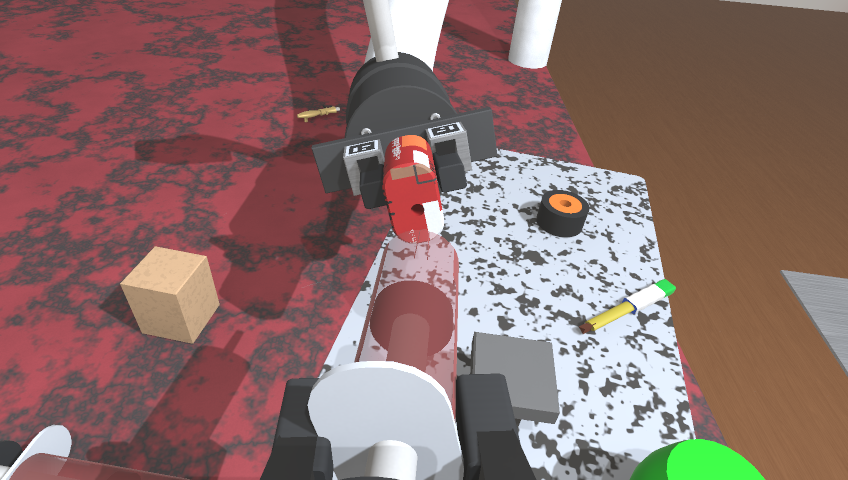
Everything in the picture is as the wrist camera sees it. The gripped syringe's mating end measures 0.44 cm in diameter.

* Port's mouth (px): (417, 210)
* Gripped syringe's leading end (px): (424, 233)
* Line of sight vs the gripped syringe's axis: 31 deg
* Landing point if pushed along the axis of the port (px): (421, 206)
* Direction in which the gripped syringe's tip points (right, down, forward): [0.07, -0.52, 0.85]
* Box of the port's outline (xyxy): [410, 203, 424, 216]
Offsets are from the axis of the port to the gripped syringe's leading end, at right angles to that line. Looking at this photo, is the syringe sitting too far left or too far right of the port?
It's sitting too far right.
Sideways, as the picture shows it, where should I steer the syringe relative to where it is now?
Further left
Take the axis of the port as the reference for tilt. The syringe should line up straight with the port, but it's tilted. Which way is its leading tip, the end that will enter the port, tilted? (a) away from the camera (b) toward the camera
b
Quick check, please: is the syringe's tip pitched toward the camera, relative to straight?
Yes
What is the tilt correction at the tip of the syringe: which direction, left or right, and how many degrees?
Left, 7°
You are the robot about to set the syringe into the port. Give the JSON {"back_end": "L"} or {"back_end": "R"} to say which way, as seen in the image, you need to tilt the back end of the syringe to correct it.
{"back_end": "R"}
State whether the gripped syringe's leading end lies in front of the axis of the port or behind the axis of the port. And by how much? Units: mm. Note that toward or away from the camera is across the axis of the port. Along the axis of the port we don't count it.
In front, 1 mm
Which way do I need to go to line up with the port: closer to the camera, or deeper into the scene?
Deeper into the scene.
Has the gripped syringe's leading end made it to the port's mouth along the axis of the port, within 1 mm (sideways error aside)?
No
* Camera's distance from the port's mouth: 18.6 cm
